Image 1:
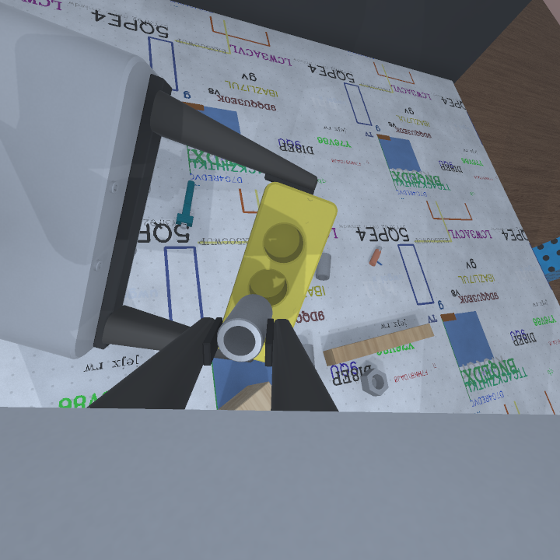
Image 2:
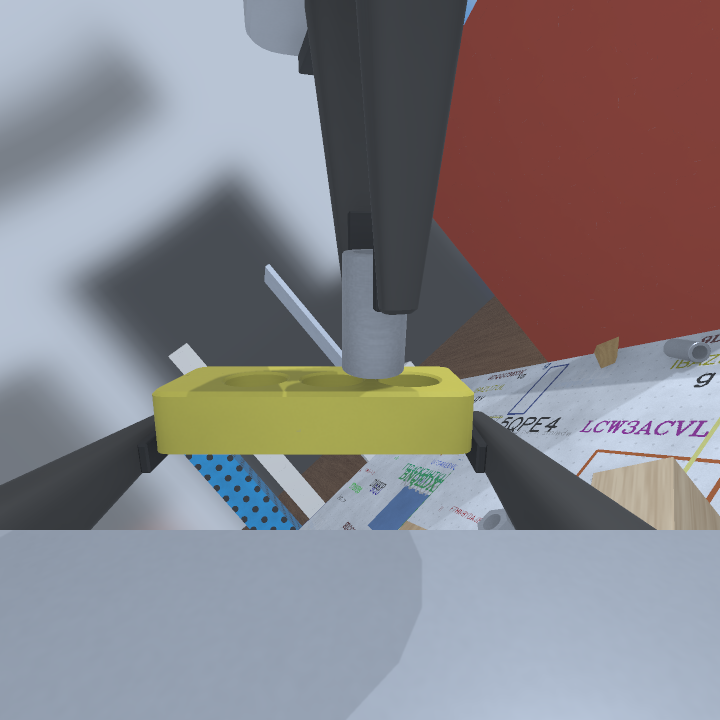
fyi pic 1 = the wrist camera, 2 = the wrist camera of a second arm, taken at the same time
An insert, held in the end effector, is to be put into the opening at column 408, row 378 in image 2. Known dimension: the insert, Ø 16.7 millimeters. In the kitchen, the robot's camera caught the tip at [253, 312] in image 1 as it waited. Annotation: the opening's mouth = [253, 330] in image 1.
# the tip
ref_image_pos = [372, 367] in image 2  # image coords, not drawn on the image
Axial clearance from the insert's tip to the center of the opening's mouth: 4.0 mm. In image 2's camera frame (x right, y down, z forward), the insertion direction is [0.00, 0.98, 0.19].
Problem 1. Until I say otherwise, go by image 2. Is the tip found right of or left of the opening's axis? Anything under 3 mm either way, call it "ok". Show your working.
Tip at [372, 367], opening at [408, 378]
Gap along the axis ≈ 4.0 mm
Pushed straight in, it lands at [372, 381]
Its miss has a component of 35.6 px left
Scale that way ≈ 3.63 px/mm
Offset = 35.6 / 3.63 = 9.8 mm
So: left

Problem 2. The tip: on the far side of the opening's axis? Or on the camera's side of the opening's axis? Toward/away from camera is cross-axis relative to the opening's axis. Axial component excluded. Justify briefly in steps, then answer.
Image 2: tip at [372, 367], opening at [408, 378]
Image 1: tip at [253, 312], opening at [253, 330]
Let g be the gap along the axis, d the offset away from image 2's camera, and s the offset to the right in image 2
s ≈ -9.8 mm
In image 2 it looks 2.9 mm out along the axis: 0.97 g + 0.23 d + 0.01 s = 2.9
In image 1 it looks 0.0 mm across the axis (right is positive): 0.93 d - 0.37 s = 0.0
Solving: g = 4.0 mm, d = -3.9 mm
So: camera's side

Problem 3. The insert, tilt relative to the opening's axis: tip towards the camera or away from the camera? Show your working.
If it were straight, the insert would be seen about 78° from end-on
It's seen about 69° from end-on
Its back end leans 78 - 69 = 9° towards the camera, so its tip points away from the camera
So: away
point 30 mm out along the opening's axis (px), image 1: [253, 364]
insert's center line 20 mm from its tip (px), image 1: [245, 329]
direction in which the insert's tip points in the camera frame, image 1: [0.09, -0.23, 0.97]
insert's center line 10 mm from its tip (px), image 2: [373, 331]
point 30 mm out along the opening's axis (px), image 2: [411, 268]
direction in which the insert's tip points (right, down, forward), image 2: [-0.01, 0.94, 0.35]
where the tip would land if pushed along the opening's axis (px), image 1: [253, 308]

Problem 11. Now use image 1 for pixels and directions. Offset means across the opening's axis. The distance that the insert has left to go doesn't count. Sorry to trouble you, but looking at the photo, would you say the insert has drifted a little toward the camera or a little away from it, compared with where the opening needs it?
toward

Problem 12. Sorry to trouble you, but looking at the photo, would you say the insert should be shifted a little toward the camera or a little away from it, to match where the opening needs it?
away
